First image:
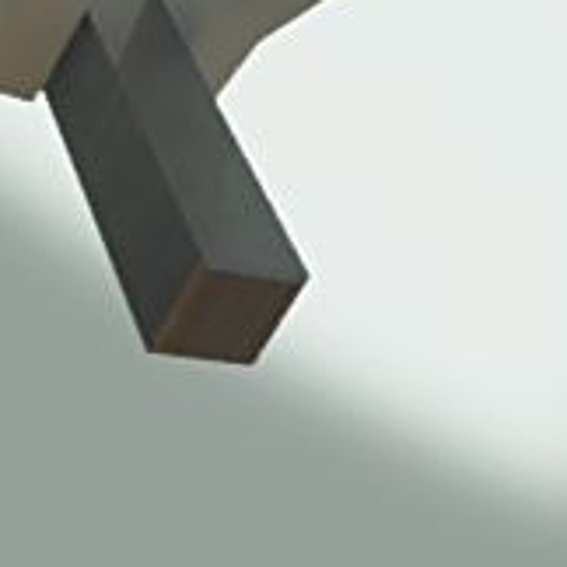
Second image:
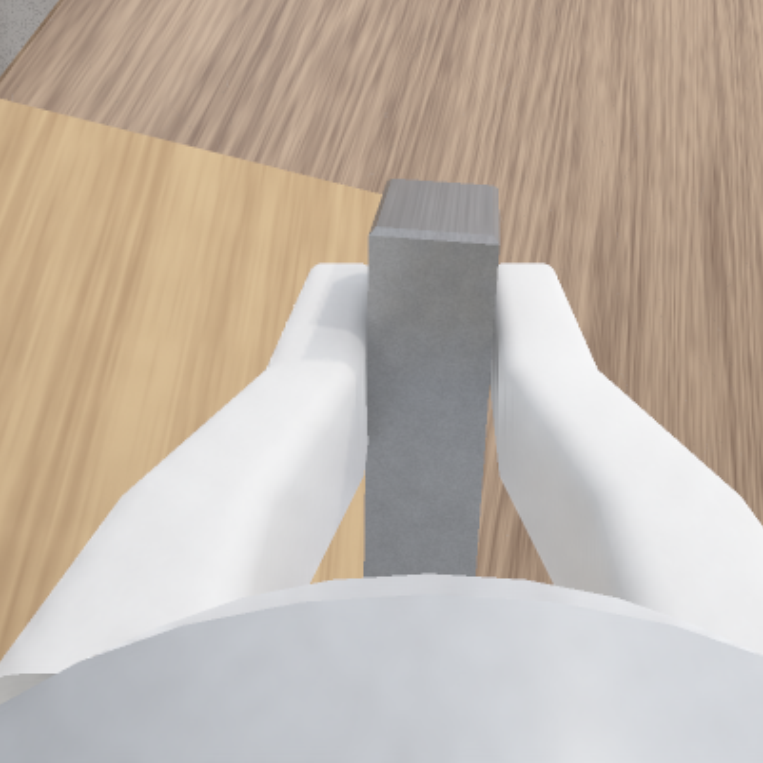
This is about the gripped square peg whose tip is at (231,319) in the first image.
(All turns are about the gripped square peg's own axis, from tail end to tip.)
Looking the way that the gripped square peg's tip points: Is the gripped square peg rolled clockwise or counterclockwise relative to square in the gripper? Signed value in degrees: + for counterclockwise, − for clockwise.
-4.5

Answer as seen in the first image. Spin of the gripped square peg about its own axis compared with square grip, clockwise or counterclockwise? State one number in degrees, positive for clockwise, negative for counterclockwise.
-4.5

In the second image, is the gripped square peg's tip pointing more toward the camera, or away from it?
Away

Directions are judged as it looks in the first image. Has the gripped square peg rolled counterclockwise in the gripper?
Yes
